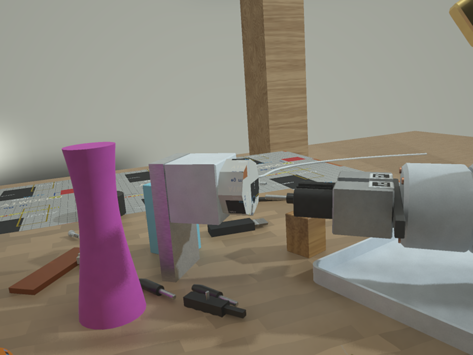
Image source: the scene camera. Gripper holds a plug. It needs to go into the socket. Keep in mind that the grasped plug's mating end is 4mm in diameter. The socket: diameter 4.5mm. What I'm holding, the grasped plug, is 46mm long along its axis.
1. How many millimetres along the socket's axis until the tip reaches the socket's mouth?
10 mm
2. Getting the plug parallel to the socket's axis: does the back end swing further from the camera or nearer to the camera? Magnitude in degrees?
Can't tell exactly from this view: probably between 14° nearer and 18° further. I'd look again from closer, or from another side.
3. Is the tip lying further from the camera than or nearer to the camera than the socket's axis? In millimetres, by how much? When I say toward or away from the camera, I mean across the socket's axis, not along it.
Unclear from this view: probably between 6 mm nearer and 7 mm further. I'd look again from closer, or from another side.
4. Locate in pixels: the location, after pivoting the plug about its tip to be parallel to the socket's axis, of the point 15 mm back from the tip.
(283, 197)
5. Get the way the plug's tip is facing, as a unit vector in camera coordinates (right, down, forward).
[-0.95, -0.04, 0.32]
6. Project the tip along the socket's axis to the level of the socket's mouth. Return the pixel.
(253, 196)
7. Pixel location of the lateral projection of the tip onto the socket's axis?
(265, 199)
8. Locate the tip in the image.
(265, 196)
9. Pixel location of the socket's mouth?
(254, 199)
